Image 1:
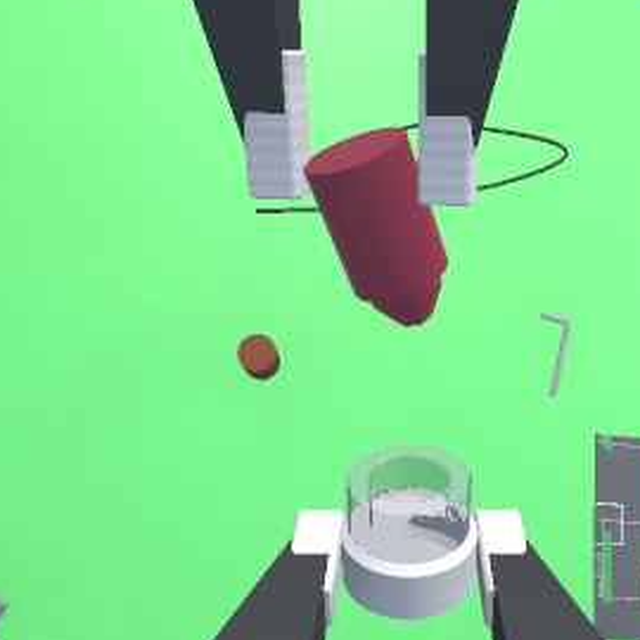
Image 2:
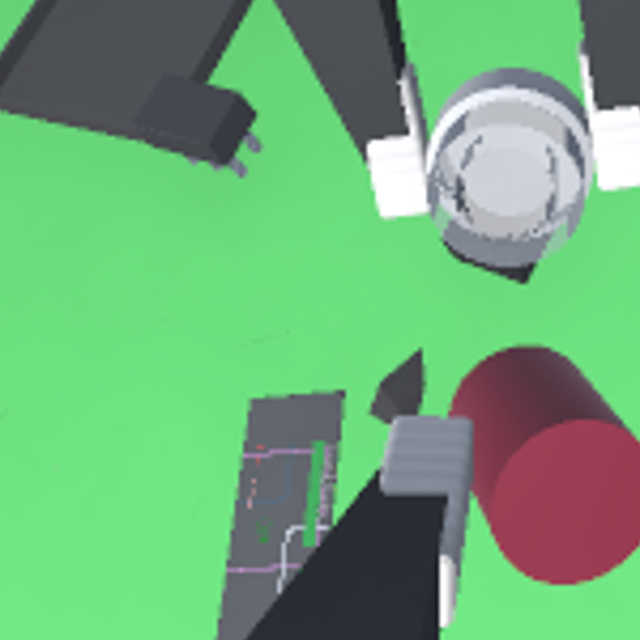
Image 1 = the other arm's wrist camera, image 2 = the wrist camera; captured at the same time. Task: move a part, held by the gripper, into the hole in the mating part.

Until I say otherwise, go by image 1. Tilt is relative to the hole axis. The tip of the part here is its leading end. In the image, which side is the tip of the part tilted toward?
Right
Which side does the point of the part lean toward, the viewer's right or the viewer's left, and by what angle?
The viewer's right, 18°
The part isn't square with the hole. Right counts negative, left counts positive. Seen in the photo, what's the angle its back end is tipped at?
18°
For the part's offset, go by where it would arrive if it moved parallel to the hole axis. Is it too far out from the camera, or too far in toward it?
Too far out from the camera, 17 mm.
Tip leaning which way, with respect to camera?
Away from the camera.
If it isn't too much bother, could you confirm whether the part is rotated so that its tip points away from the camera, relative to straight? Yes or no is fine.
Yes
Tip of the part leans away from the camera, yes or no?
Yes
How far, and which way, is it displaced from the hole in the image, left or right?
1 mm right
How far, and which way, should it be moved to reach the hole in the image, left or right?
1 mm left
